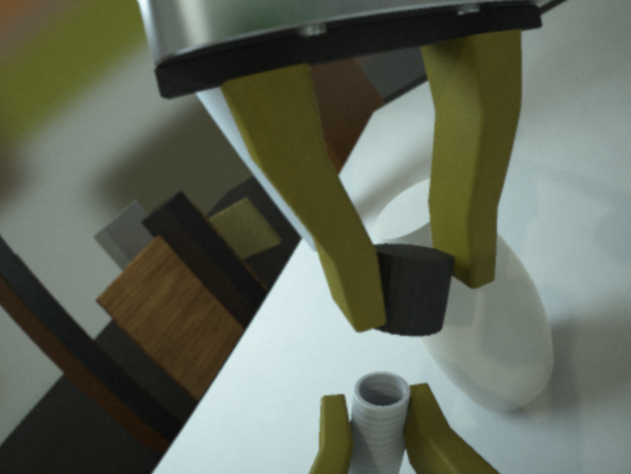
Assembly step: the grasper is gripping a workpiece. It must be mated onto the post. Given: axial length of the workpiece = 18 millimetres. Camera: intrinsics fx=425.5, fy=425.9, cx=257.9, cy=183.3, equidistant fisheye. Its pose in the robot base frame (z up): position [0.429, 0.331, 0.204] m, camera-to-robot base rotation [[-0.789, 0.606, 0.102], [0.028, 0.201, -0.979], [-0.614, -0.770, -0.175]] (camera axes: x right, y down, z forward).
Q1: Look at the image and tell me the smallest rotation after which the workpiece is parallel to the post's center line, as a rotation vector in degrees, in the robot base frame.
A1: [-11, 9, -9]
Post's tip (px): x=382, y=389
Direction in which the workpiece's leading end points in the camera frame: [-0.08, 1.00, 0.04]
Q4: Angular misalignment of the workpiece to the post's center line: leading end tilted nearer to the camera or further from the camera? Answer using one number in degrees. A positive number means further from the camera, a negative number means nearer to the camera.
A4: -17
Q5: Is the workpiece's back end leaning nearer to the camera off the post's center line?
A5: No
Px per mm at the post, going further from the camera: 2.4
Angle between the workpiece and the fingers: 21 degrees
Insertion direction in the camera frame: [0.07, 0.96, 0.28]
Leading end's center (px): x=401, y=321
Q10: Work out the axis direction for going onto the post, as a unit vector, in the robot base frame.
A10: [0.56, -0.08, -0.83]
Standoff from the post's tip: 25 mm
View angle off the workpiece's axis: 72 degrees
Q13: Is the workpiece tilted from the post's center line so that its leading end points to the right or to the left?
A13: Left
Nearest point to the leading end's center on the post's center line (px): x=390, y=320
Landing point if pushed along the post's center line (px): x=392, y=389
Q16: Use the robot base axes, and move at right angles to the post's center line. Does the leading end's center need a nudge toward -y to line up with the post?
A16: Yes
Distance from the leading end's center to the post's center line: 3 mm
